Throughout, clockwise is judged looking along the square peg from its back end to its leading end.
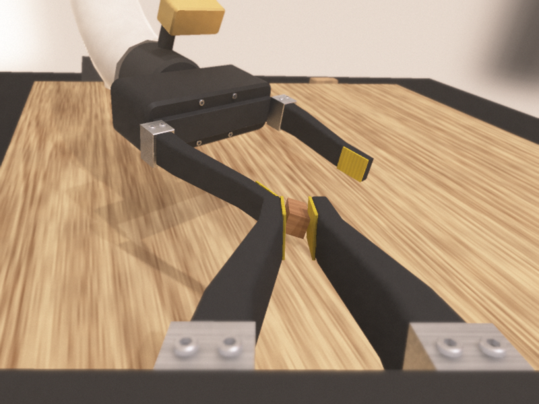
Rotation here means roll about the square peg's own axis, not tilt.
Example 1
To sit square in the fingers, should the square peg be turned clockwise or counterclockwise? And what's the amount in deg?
17 deg counterclockwise
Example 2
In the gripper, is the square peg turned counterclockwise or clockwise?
Clockwise
